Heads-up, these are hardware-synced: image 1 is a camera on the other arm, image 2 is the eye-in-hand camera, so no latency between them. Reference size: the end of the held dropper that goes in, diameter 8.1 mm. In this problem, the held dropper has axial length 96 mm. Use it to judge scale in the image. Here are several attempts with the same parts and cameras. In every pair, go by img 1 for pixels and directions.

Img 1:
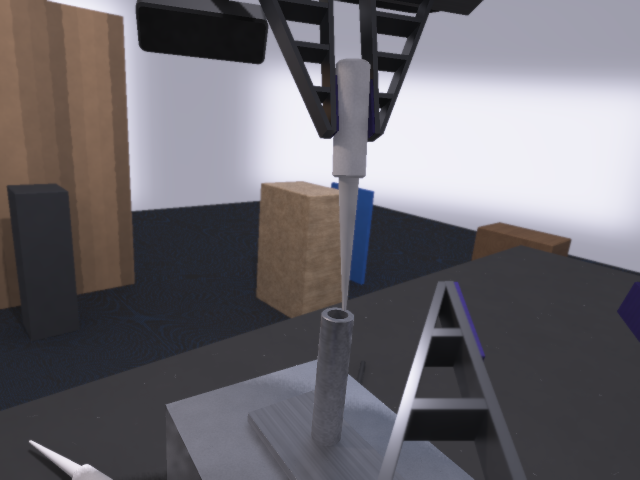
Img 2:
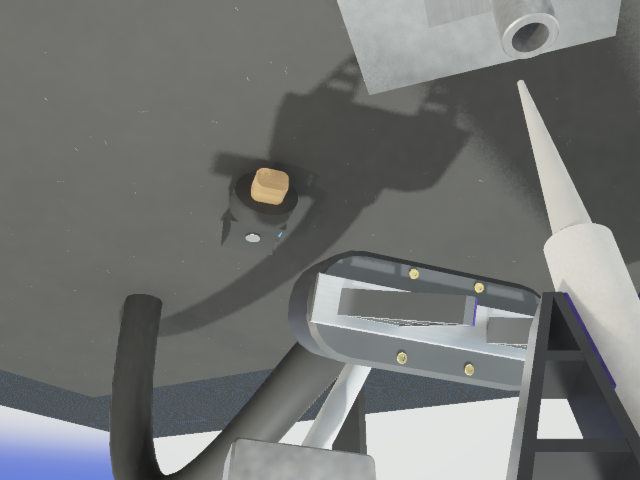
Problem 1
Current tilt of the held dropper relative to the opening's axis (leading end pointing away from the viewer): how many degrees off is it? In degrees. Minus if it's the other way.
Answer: -7
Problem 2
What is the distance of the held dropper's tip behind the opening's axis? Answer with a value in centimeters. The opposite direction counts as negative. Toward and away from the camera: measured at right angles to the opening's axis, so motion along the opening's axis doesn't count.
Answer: -0.88
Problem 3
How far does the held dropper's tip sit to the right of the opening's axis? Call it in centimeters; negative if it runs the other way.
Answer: 0.25
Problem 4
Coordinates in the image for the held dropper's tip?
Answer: [344, 310]
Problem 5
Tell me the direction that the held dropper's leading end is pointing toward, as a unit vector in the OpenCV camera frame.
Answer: [-0.02, 0.99, 0.15]
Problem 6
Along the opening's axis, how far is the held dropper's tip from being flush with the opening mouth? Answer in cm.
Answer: 0.63 cm

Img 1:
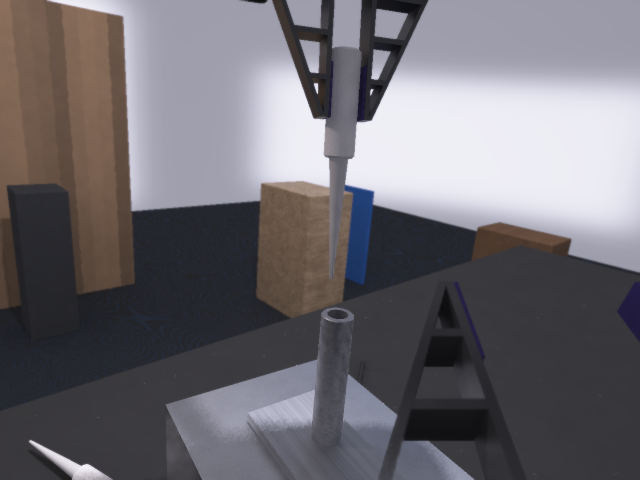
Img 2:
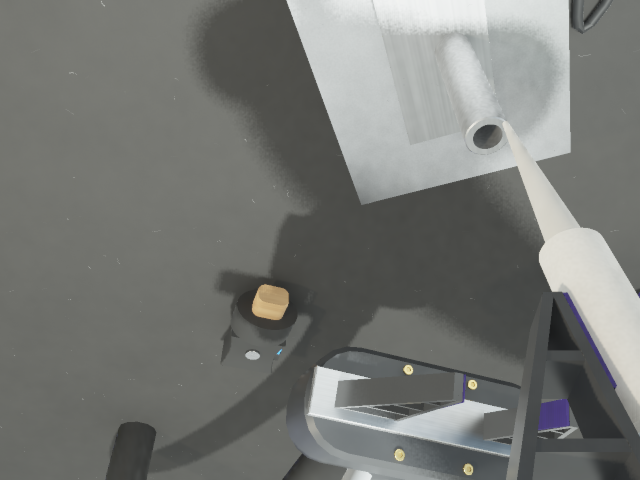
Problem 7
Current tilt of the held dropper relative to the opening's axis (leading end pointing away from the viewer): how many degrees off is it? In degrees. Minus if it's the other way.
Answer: -3
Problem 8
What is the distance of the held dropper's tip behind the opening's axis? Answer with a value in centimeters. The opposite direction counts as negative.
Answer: 1.13
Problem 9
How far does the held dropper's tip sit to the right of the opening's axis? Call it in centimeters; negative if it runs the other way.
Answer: -0.43
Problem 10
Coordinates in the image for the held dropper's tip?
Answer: [331, 278]
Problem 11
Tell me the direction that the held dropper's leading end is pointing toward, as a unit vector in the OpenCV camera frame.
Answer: [-0.05, 0.97, 0.22]
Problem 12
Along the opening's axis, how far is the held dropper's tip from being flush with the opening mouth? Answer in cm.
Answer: 1.17 cm

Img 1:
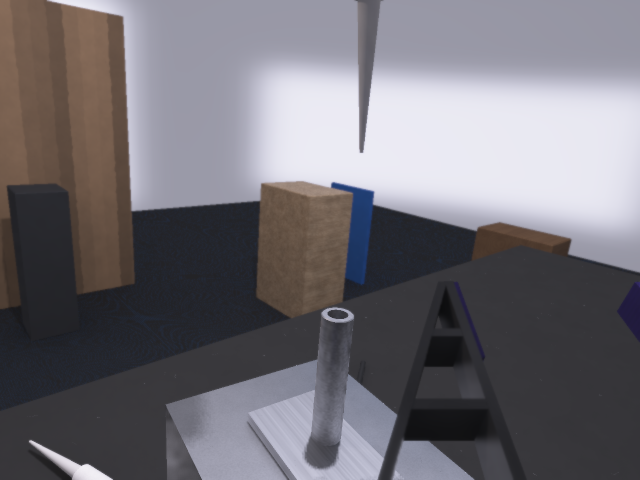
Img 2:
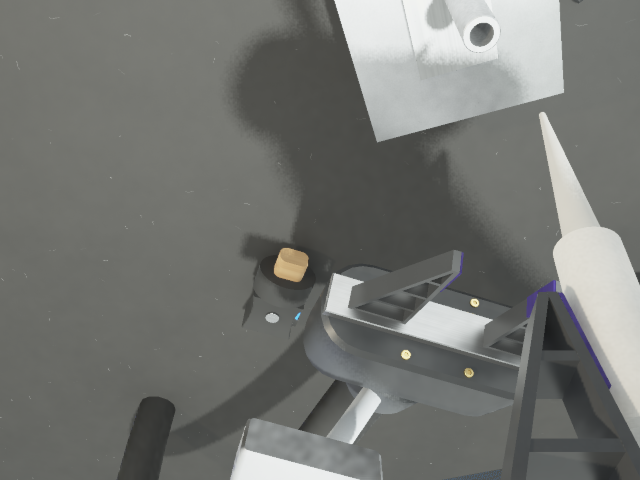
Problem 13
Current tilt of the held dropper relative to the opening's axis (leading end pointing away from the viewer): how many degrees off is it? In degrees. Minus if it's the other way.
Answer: 5
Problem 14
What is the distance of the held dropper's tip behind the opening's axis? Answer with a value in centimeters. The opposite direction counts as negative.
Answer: 0.28
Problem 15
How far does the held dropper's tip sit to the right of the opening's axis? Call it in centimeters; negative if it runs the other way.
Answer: 0.30
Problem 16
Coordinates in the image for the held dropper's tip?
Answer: [361, 152]
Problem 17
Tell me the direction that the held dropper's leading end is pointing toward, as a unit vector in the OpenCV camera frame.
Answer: [-0.02, 0.94, 0.35]
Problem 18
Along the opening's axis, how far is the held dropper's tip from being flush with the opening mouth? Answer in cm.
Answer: 6.84 cm
